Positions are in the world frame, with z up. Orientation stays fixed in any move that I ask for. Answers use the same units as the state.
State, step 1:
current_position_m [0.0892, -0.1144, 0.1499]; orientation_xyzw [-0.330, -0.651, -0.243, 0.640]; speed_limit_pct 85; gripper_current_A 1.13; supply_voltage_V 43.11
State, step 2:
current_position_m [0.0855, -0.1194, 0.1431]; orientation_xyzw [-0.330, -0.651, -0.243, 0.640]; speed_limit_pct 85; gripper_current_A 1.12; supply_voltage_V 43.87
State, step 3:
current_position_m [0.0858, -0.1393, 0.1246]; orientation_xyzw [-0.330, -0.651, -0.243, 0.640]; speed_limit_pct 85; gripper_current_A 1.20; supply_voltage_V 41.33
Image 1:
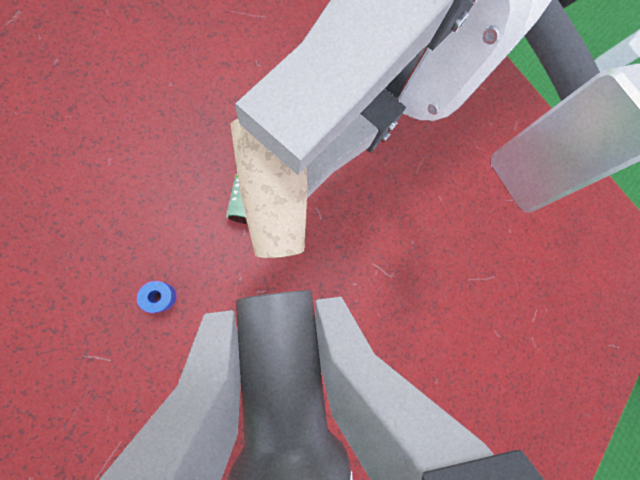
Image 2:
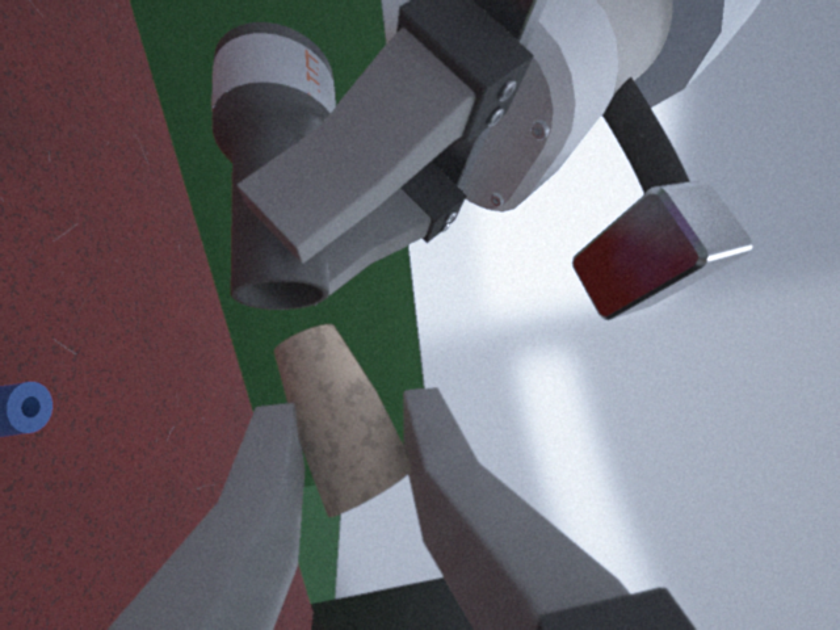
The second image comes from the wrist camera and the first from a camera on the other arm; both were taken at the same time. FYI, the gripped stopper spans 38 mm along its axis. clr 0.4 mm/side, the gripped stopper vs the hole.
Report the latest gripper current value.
1.20 A
